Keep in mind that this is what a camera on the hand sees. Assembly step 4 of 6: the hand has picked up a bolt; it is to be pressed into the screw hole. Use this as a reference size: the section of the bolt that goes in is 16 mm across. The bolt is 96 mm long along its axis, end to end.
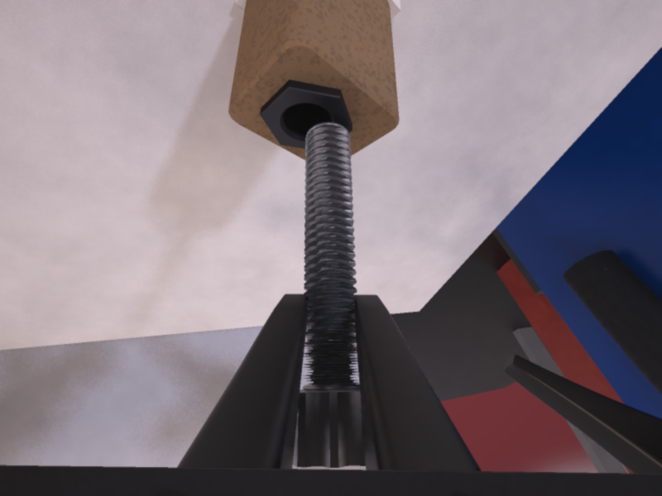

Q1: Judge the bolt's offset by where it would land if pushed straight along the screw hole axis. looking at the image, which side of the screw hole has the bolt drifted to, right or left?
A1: right
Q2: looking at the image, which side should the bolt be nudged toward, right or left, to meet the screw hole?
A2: left
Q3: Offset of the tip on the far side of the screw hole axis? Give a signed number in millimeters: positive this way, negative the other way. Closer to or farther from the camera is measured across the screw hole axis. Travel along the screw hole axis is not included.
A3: 4
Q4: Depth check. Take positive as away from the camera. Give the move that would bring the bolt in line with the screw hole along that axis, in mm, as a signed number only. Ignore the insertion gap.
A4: -4
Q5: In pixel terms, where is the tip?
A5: (327, 136)
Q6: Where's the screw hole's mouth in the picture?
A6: (307, 123)
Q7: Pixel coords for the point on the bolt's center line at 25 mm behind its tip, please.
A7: (328, 198)
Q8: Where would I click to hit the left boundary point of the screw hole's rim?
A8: (283, 122)
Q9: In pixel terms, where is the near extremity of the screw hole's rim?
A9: (307, 105)
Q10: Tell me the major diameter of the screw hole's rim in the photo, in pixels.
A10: 49
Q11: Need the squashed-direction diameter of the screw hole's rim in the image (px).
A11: 34
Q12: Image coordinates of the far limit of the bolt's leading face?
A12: (326, 149)
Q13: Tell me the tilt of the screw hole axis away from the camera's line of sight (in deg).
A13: 48
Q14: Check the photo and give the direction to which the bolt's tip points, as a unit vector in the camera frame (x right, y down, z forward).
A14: [-0.02, -0.92, 0.38]
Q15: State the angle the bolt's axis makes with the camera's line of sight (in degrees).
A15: 50
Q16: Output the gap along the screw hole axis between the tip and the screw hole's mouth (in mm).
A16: 2
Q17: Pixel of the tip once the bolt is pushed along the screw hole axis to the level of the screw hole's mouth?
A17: (327, 131)
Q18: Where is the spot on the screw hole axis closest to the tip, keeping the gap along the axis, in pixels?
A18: (307, 128)
